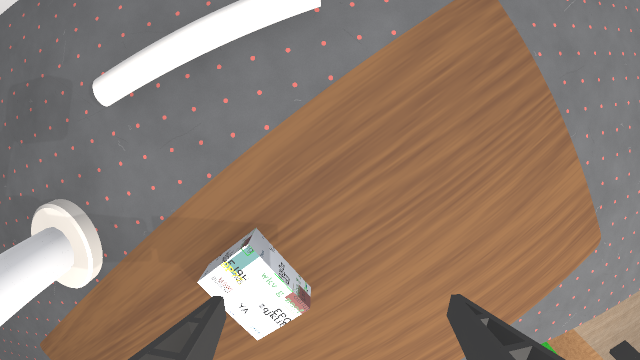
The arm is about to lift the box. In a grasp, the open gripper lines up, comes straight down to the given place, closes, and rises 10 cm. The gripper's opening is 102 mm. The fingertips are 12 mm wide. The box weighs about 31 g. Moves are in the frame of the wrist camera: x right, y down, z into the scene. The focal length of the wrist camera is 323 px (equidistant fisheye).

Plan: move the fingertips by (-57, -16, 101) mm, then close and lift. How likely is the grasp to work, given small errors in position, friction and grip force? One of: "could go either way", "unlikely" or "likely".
unlikely
